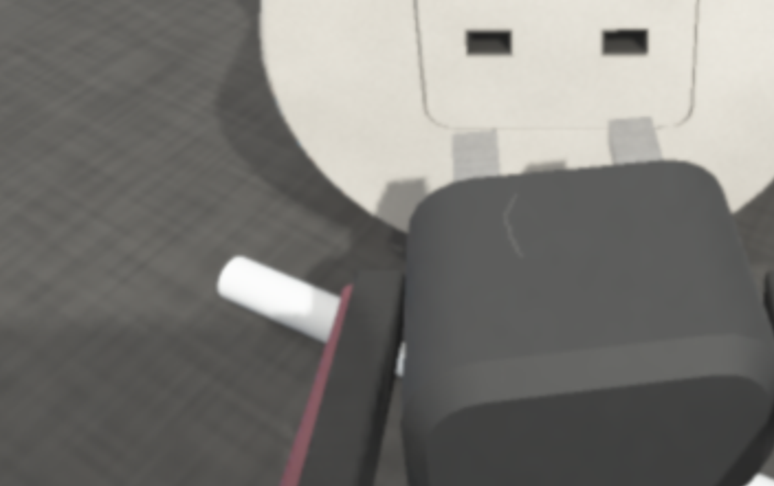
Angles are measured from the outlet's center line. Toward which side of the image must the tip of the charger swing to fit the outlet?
Right
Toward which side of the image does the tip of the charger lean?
Left
